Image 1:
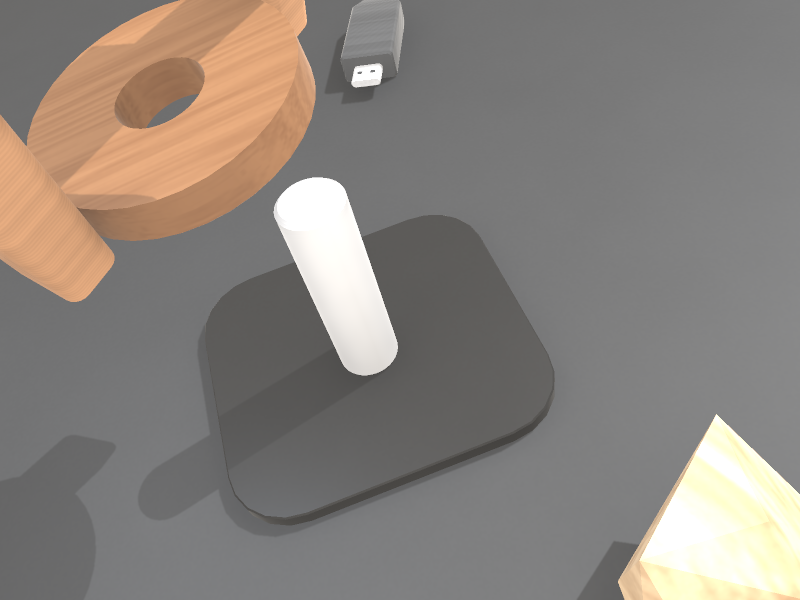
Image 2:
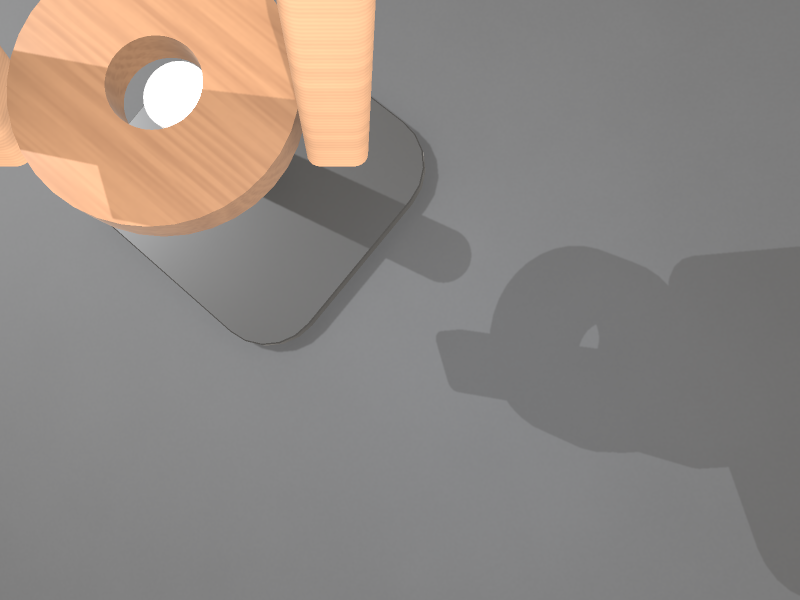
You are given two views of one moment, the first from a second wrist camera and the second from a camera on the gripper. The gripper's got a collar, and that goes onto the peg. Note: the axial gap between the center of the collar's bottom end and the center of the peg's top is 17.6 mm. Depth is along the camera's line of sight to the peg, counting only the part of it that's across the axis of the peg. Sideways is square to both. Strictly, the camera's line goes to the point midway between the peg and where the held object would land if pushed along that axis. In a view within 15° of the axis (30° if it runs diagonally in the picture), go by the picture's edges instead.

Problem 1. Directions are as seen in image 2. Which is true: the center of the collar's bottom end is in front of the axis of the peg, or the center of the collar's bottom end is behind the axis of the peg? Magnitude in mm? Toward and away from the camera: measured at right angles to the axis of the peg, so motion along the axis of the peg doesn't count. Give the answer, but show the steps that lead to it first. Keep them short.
Image 2: leading end at [169, 101], peg at [174, 92]
Image 1: leading end at [184, 127], peg at [308, 199]
Let g be the gap along the axis, d the offset away from image 2's camera, and s the offset downward in image 2
s ≈ 1.4 mm
In image 2 it looks -0.3 mm out along the axis: 0.54 g + 0.84 d - 0.01 s = -0.3
In image 1 it looks 14.8 mm out along the axis: 0.77 g - 0.03 d + 0.64 s = 14.8
Solving: g = 17.6 mm, d = -11.7 mm
Final answer: 11.7 mm in front
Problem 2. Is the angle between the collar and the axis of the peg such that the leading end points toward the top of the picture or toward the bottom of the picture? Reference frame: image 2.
down
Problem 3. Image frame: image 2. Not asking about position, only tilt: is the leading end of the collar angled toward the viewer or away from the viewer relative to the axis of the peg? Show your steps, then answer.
Leading end at [169, 101]
10 mm back along its center line: [143, 69]
If it were straight, that would be at [132, 70]
The difference has a component of 7.0 px toward the viewer
At about 7.4 px/mm, that's 7.0 / 7.4 = 0.9 mm
Its back end leans asin(0.9 / 10) = 5° that way, so its leading end points away from the viewer
Final answer: away
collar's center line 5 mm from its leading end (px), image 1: [164, 99]
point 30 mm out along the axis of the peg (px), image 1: [235, 18]
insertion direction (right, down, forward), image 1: [0.19, 0.62, 0.76]
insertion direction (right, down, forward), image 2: [0.13, 0.10, 0.99]
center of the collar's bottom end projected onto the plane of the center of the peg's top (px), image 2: [219, 143]
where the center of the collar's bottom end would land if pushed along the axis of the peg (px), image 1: [233, 220]
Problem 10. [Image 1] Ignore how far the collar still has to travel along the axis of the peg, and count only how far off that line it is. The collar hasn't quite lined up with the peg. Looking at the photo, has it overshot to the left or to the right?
It has overshot to the left.
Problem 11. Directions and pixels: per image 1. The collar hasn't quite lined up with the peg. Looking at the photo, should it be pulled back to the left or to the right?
It should be pulled back to the right.
